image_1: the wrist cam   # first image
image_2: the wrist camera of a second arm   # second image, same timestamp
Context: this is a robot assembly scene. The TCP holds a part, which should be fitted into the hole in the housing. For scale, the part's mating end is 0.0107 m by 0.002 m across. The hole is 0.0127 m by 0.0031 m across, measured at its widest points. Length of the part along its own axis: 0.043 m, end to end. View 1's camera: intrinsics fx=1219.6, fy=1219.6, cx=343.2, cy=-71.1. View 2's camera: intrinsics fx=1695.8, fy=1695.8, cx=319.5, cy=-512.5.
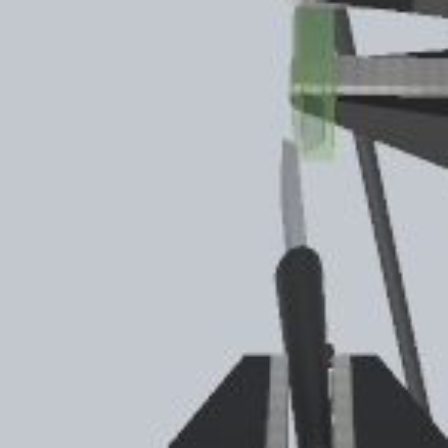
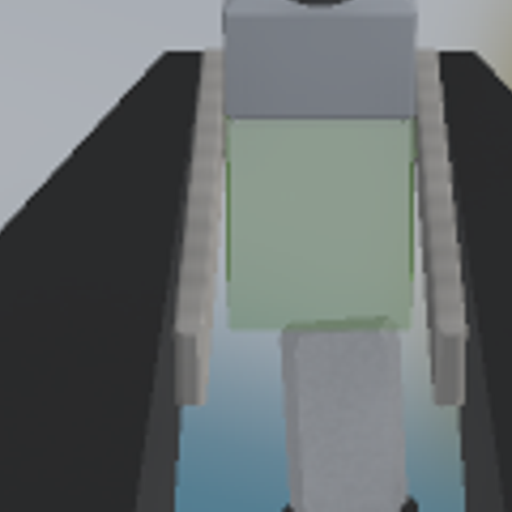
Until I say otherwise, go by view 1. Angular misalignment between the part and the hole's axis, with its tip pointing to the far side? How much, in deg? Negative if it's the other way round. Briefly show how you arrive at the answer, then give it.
If it were straight, the part would be seen about 47° from end-on
It's seen about 50° from end-on
Its back end leans 50 - 47 = 3° to the far side, so its tip points to the near side
Answer: -3

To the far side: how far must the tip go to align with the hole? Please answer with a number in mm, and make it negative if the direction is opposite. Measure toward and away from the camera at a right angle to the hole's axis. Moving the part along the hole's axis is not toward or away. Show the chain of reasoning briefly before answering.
View 1: tip at (287, 160), hole at (313, 123)
View 2: tip at (339, 325), hole at (319, 304)
Let g be the gap along the axis, d the offset away from view 1's camera, and s the offset to the right in view 1
s ≈ -3.5 mm
In view 1 it looks 5.0 mm out along the axis: 0.72 g + 0.7 d + 0.01 s = 5.0
In view 2 it looks 1.7 mm across the axis (right is positive): 1.0 d + 0.01 s = 1.7
Solving: g = 5.3 mm, d = 1.7 mm
Answer: -1.7

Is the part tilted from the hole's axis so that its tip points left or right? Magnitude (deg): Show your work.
Tip at (287, 160)
30 mm back along its center line: (306, 356)
If it were straight, that would be at (283, 350)
The difference has a component of 23.4 px right
At about 8.41 px/mm, that's 23.4 / 8.41 = 2.8 mm
Its back end leans asin(2.8 / 30) = 5° that way, so its tip points left
Answer: 5° left

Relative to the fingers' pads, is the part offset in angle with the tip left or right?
Left
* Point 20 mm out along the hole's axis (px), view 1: (313, 236)
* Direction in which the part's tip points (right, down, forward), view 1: [-0.11, -0.64, 0.76]
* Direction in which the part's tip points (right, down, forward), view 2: [-0.05, -0.98, -0.17]
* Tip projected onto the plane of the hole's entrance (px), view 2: (339, 275)
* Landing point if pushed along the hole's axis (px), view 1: (288, 132)

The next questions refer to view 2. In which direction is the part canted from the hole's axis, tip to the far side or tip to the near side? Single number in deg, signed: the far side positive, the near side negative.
5

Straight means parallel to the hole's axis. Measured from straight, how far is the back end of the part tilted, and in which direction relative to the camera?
5°, toward the camera
